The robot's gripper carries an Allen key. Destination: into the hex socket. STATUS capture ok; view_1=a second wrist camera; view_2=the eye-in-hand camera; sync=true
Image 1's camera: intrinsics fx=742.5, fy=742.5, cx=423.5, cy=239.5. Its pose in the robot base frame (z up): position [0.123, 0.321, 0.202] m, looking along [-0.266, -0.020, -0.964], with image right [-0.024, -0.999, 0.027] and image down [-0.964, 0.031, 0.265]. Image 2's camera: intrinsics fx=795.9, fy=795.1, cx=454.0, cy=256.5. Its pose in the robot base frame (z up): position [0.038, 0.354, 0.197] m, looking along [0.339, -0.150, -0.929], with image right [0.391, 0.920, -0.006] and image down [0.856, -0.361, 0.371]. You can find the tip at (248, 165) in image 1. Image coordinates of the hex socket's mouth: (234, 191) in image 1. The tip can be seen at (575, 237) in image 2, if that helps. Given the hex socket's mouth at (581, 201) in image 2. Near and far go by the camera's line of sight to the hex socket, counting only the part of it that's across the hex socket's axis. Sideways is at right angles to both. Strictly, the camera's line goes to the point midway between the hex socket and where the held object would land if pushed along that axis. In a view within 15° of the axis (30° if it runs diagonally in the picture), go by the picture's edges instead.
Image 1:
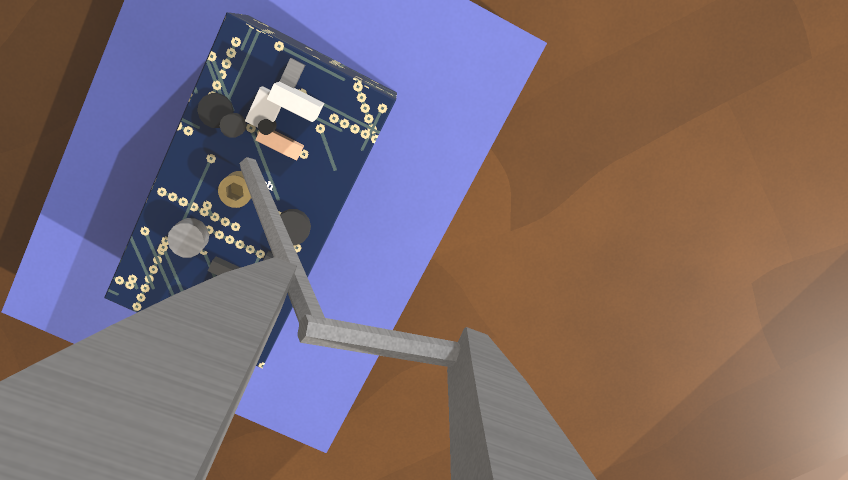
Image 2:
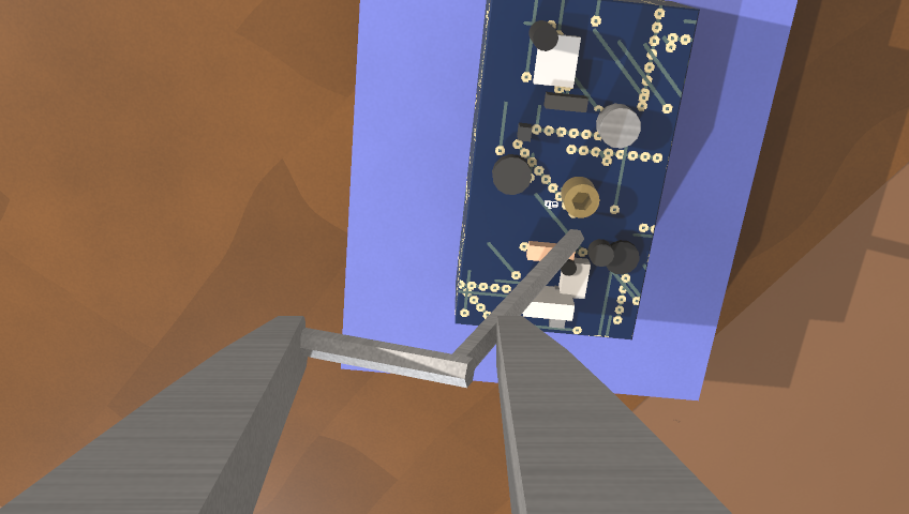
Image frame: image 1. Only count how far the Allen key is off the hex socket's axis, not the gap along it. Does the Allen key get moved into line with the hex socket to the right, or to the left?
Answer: left

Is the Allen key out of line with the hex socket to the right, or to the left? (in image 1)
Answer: right

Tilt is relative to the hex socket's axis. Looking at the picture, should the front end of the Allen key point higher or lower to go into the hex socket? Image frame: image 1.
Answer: lower

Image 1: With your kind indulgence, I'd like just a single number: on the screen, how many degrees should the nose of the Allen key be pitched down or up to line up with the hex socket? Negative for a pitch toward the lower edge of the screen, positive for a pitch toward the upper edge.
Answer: -11°

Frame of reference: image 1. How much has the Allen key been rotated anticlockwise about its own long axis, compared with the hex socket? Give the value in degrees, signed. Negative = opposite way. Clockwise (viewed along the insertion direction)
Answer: 6

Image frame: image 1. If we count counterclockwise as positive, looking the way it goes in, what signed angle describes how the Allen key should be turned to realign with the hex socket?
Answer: -6°

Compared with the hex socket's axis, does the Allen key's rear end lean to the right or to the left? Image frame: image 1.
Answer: Right

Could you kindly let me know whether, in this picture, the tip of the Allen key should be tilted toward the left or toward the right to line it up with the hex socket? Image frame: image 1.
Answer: The tip should be tilted toward the right.

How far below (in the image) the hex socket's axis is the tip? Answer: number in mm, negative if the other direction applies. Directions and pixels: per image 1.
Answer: -6

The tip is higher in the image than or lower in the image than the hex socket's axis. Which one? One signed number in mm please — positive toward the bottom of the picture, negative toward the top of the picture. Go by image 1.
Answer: -6
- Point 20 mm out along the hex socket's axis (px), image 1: (211, 213)
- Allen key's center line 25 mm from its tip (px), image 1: (268, 214)
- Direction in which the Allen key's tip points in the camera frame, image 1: [-0.34, -0.43, 0.84]
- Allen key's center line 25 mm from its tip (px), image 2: (540, 276)
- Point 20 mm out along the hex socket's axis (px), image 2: (598, 236)
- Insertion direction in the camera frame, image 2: [0.01, -0.37, 0.93]
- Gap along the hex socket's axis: 2 mm
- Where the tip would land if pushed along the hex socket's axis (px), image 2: (573, 234)
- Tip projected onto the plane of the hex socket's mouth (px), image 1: (250, 163)

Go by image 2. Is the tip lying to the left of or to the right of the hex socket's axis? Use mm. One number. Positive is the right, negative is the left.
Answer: -4
